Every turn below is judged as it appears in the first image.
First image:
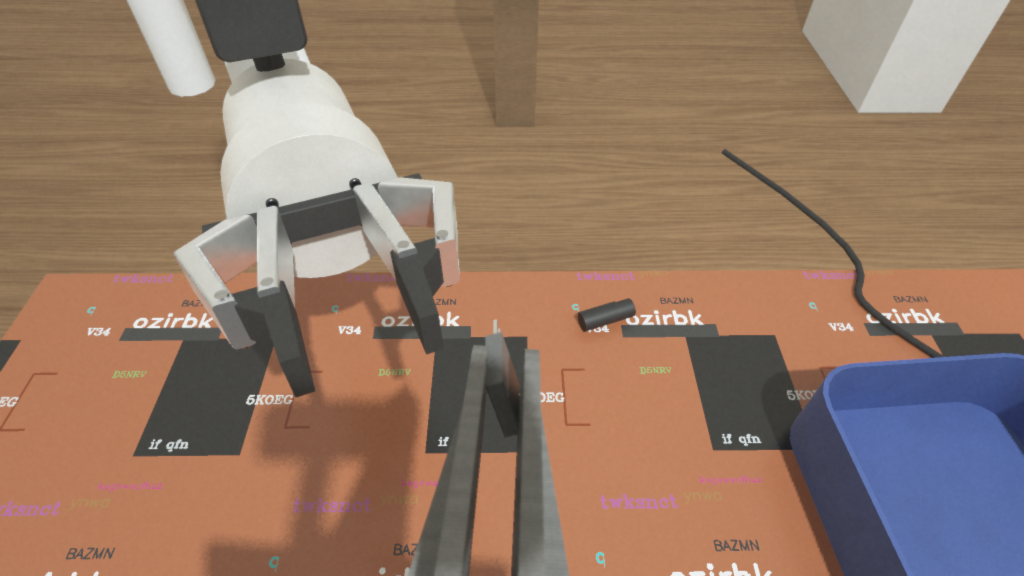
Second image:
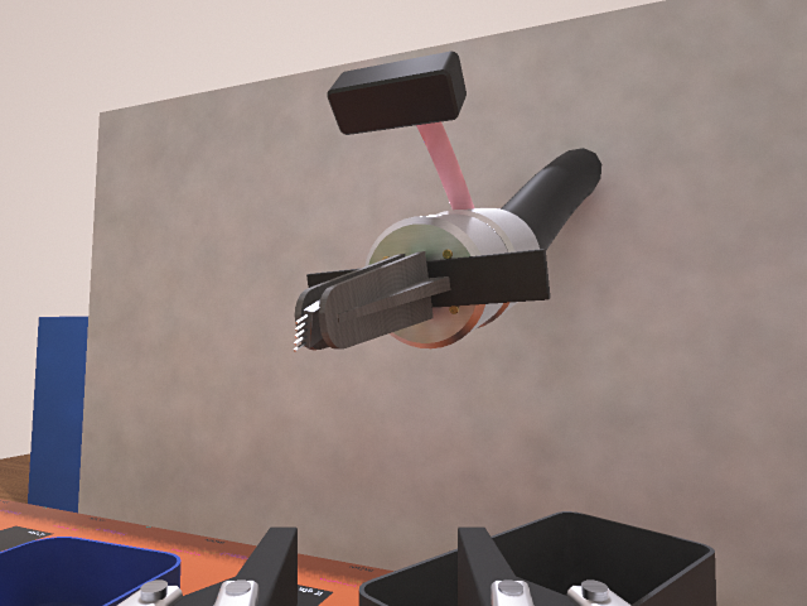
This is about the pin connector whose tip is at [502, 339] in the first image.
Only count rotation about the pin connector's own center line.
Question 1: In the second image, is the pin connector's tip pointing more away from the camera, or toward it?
toward

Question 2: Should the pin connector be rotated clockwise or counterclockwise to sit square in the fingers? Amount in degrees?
clockwise, 19°
